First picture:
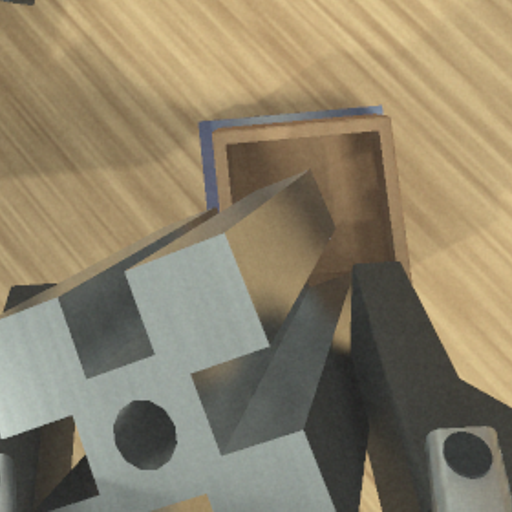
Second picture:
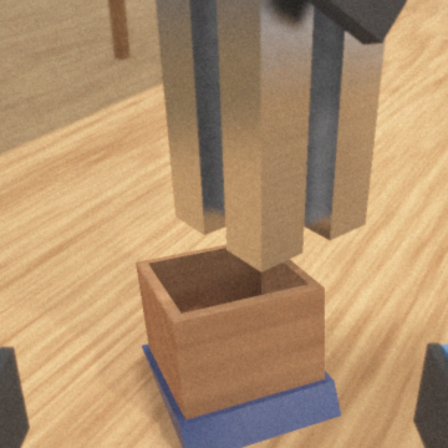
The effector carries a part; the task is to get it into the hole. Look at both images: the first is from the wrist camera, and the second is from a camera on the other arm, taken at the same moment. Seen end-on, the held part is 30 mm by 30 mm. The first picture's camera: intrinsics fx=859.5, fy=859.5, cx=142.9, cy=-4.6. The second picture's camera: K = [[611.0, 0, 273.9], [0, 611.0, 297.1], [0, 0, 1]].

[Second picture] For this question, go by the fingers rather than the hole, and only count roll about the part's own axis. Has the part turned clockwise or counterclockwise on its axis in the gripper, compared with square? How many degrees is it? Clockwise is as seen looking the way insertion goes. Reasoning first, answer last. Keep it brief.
Across its leading end, its midline runs from (215, 242) to (317, 201)
Square in the fingers, that would run from (205, 232) to (329, 209)
So it's rolled about 18° counterclockwise
So: Counterclockwise, 18°
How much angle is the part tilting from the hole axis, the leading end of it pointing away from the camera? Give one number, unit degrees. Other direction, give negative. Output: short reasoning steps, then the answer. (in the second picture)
If it were straight, the part would be seen about 70° from end-on
It's seen about 62° from end-on
Its rear end leans 70 - 62 = 8° toward the camera, so its leading end points away from the camera
So: 8
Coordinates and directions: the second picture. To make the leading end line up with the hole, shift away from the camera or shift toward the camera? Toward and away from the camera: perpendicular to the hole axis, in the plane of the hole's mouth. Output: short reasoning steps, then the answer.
Leading end at (269, 220), hole at (224, 273)
Gap along the axis ≈ 14.7 mm
Pushed straight in, it lands at (272, 280)
Its miss has a component of 10.3 px toward the camera
Scale that way ≈ 1.76 px/mm
Offset = 10.3 / 1.76 = 5.9 mm
So: Away
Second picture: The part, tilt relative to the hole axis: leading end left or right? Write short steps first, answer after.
Leading end at (269, 220)
30 mm back along its center line: (270, 83)
If it were straight, that would be at (263, 78)
The difference has a component of 6.1 px right
At about 5.06 px/mm, that's 6.1 / 5.06 = 1.2 mm
Its rear end leans asin(1.2 / 30) = 2° that way, so its leading end points left
So: Left
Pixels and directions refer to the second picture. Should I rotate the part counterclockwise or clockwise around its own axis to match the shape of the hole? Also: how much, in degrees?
Clockwise, 17°
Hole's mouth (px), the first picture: (310, 215)
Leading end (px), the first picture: (267, 278)
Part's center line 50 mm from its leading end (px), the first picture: (204, 358)
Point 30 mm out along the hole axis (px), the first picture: (318, 240)
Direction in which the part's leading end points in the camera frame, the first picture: [0.30, 0.11, 0.95]
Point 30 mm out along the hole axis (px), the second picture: (214, 148)
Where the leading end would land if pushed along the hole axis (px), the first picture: (267, 262)
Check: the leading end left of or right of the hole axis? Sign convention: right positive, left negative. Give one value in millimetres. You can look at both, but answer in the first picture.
-8.5
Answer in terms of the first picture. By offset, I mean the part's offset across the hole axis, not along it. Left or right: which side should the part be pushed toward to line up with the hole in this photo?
right
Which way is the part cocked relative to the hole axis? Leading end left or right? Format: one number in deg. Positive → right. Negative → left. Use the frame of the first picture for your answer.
9
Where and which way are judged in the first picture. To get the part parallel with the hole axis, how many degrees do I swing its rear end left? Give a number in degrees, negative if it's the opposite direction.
-9
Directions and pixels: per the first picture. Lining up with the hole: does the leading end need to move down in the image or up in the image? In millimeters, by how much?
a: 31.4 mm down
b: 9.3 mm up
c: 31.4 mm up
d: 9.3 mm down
b
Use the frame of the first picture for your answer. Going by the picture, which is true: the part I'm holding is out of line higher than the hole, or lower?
lower
